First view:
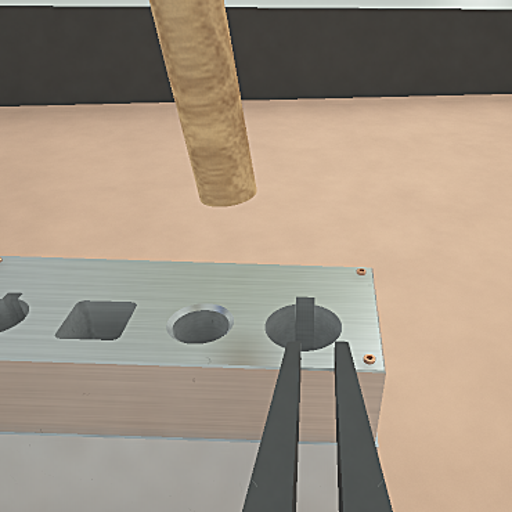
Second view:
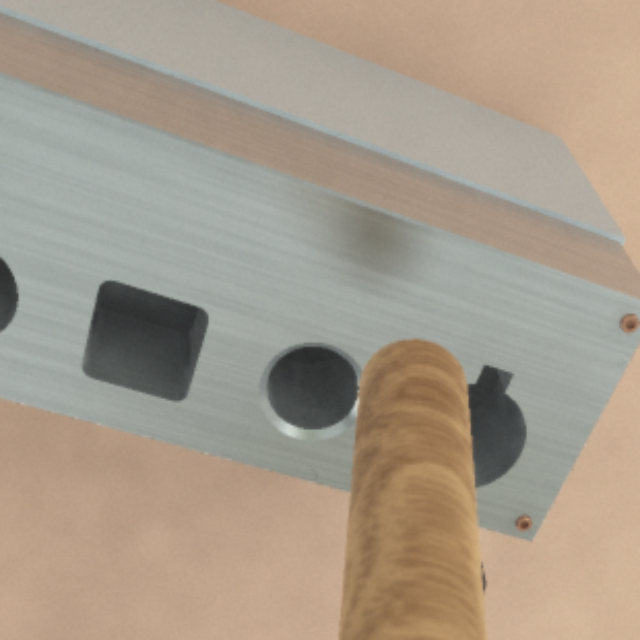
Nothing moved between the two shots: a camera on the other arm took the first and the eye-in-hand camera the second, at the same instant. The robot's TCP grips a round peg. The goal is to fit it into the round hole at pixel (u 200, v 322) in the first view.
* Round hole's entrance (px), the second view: (313, 393)
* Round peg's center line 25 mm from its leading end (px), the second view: (413, 454)

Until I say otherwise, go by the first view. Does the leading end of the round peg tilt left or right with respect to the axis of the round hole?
Right

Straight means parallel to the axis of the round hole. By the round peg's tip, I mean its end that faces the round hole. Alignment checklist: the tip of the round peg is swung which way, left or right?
right

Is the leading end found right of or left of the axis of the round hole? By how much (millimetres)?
16.2 mm right

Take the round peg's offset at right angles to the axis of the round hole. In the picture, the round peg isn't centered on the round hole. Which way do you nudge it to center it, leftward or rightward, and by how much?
Leftward, 16.2 mm
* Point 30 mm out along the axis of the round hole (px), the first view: (189, 253)
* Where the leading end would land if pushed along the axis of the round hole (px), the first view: (237, 285)
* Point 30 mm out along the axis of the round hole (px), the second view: (319, 461)
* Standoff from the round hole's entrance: 40.0 mm
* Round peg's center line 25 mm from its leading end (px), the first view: (213, 123)
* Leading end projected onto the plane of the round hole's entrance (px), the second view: (393, 303)
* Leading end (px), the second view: (413, 390)

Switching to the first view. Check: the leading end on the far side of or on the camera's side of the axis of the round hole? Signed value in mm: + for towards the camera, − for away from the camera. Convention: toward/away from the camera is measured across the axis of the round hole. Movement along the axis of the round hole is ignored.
-23.3

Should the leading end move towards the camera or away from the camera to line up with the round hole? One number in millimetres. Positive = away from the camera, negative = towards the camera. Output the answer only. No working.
-23.3
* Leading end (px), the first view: (228, 194)

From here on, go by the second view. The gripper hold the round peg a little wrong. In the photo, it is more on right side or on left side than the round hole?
Right side

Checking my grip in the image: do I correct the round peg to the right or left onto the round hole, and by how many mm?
Left, 21.1 mm
